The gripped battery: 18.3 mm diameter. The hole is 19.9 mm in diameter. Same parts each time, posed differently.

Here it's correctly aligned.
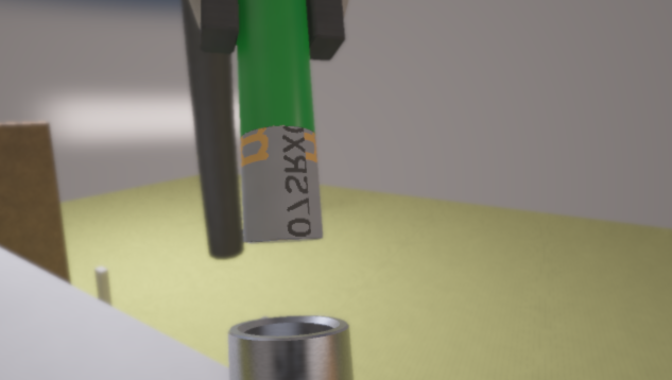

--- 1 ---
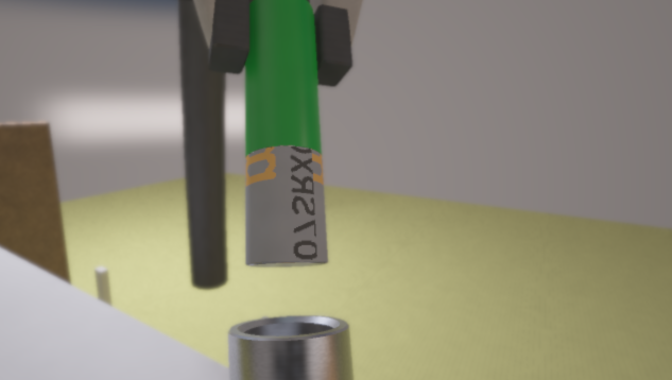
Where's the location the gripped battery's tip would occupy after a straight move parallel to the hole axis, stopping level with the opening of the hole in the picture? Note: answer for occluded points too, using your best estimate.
[290, 326]
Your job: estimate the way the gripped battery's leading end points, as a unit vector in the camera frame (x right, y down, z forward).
[0.02, 0.96, -0.26]
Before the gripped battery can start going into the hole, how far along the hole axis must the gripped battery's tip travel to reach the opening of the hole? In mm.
12.9 mm

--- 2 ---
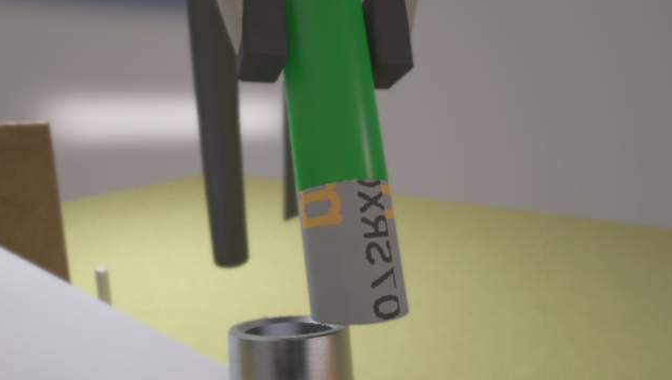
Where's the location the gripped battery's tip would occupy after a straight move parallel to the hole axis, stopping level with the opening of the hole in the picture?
[360, 332]
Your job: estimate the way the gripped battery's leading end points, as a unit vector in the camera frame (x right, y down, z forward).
[0.10, 0.98, -0.17]
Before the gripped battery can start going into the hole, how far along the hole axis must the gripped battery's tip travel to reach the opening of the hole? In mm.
3.1 mm

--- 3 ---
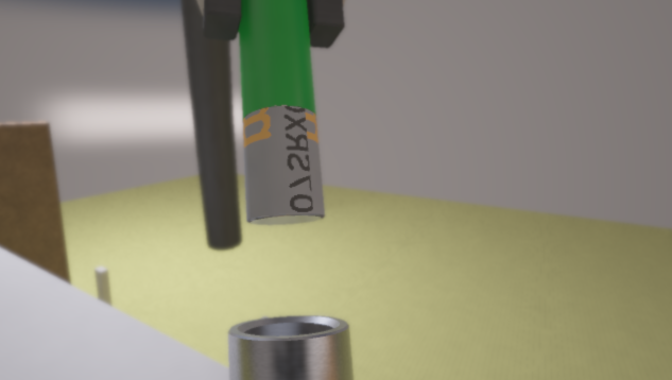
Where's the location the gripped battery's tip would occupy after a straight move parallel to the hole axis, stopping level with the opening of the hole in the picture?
[291, 324]
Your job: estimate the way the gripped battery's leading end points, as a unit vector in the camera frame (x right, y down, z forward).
[0.06, 0.98, -0.21]
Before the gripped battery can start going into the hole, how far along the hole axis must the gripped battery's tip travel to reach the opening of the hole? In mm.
22.9 mm

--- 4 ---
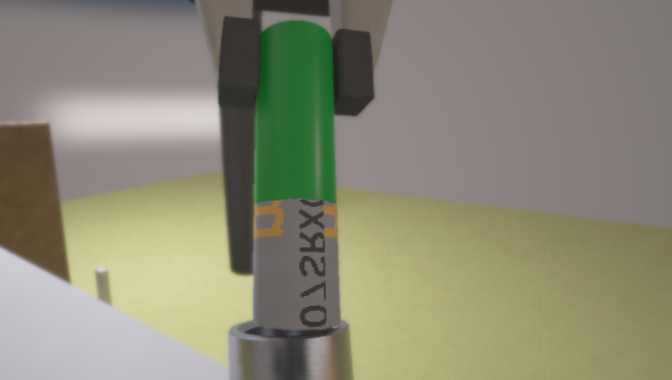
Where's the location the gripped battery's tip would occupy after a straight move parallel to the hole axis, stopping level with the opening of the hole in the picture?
[296, 328]
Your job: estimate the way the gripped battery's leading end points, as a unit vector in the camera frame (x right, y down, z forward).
[0.00, 0.98, -0.21]
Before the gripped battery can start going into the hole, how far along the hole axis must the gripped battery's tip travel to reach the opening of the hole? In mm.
1.1 mm

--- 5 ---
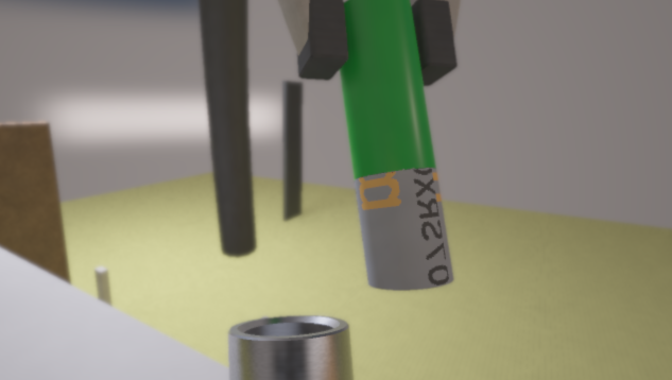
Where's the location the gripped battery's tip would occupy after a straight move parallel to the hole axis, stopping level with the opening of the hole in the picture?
[413, 317]
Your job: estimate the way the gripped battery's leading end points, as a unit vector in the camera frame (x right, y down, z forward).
[0.11, 0.99, -0.10]
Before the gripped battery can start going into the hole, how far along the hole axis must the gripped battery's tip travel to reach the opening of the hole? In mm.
7.5 mm

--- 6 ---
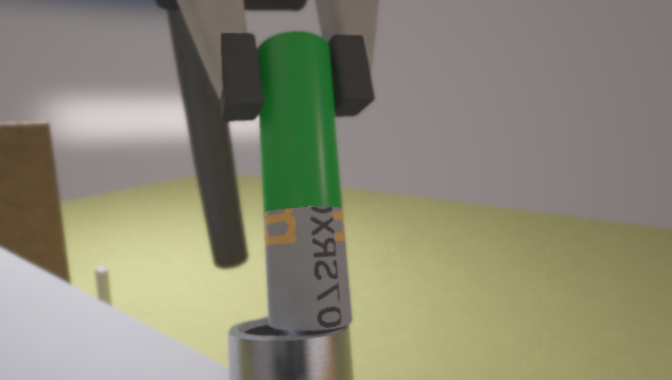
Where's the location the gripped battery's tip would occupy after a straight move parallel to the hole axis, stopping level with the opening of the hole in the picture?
[310, 324]
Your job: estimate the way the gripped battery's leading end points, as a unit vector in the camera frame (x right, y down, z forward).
[0.05, 0.98, -0.18]
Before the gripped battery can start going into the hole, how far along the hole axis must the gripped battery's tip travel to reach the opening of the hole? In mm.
0.2 mm

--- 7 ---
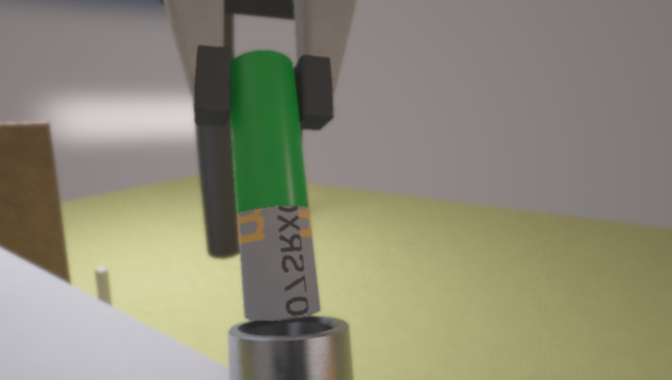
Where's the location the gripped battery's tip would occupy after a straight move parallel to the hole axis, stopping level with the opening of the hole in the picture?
[283, 320]
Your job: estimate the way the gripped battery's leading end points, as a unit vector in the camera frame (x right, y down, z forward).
[0.09, 0.97, -0.22]
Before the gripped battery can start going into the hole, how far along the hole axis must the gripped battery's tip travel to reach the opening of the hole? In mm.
1.2 mm
